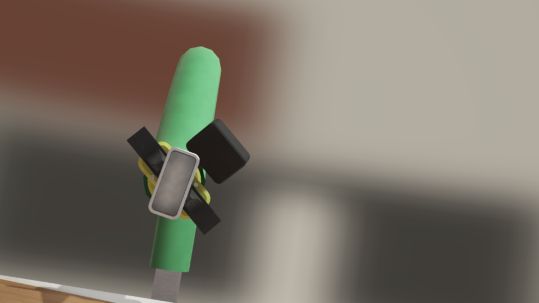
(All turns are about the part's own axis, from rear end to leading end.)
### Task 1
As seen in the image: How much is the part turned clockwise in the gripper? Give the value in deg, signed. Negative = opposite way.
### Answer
-31
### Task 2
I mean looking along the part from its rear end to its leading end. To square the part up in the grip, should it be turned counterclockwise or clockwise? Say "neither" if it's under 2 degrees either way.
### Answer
counterclockwise
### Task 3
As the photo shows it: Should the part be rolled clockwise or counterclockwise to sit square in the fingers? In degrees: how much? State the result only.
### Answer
clockwise, 31 degrees
